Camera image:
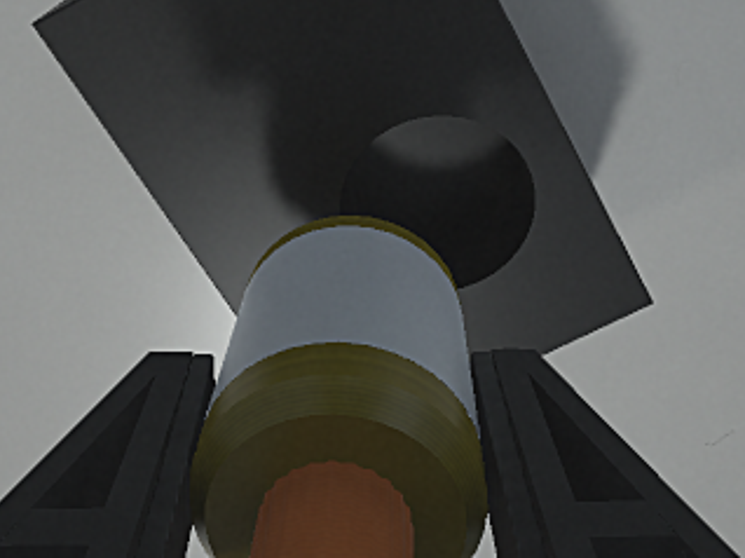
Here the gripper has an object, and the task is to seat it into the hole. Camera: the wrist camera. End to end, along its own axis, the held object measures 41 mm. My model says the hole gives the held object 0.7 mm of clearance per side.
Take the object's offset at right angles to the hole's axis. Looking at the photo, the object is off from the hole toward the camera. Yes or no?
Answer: No
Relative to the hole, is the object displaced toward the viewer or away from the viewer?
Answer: Away from the viewer
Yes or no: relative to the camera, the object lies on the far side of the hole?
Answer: Yes
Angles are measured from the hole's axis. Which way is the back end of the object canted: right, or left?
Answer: It's canted left.
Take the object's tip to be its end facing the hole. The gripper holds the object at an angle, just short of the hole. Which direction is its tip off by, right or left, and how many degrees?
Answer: Right, 4 degrees
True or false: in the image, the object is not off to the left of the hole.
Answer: False
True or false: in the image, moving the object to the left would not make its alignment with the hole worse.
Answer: False
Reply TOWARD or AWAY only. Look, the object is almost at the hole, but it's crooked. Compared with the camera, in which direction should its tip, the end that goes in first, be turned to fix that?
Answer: TOWARD
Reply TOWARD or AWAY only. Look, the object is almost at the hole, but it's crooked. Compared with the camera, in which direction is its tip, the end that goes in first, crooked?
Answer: AWAY
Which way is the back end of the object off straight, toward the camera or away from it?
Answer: Toward the camera, by 2°.
